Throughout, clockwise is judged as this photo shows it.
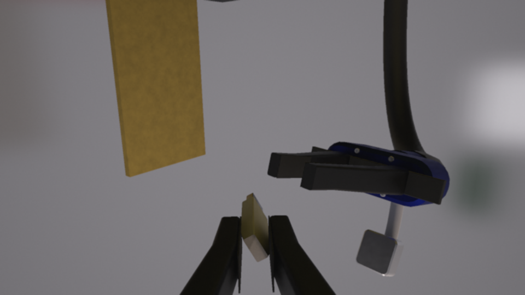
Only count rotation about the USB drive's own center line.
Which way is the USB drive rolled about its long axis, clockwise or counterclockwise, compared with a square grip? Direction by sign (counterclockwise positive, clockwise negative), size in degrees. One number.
28
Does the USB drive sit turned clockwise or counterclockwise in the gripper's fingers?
counterclockwise
